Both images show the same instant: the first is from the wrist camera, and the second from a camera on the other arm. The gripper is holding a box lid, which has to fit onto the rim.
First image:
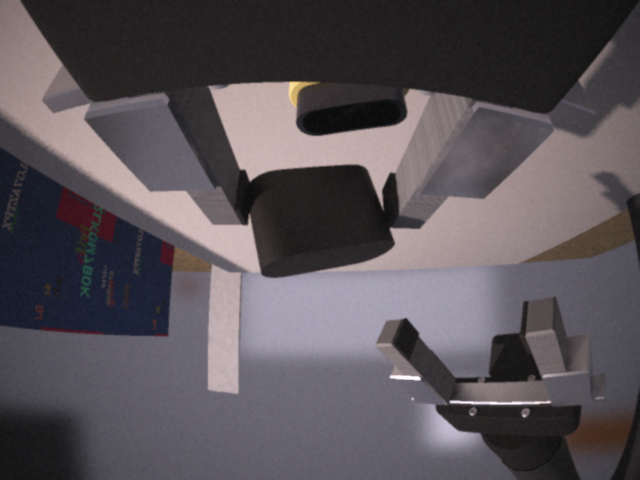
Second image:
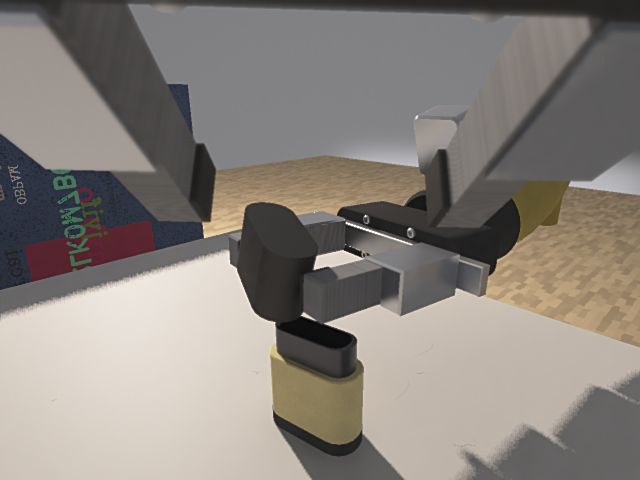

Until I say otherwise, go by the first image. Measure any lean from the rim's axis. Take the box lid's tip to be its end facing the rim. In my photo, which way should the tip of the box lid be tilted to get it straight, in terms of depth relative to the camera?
Toward the camera
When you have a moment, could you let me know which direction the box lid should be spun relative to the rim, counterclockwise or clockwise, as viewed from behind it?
Counterclockwise
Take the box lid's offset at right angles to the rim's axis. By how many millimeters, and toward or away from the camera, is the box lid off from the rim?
13.9 mm away from the camera.
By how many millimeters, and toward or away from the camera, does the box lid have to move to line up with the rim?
13.9 mm toward the camera.
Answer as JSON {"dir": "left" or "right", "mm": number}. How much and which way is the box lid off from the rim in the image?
{"dir": "left", "mm": 16.7}
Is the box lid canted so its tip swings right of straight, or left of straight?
Left
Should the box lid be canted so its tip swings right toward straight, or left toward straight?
Right
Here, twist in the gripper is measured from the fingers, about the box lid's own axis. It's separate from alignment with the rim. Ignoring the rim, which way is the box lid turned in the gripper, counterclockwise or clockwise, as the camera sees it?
It's turned clockwise in the gripper.
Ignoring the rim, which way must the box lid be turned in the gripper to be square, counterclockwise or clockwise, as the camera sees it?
It must be turned counterclockwise in the gripper.
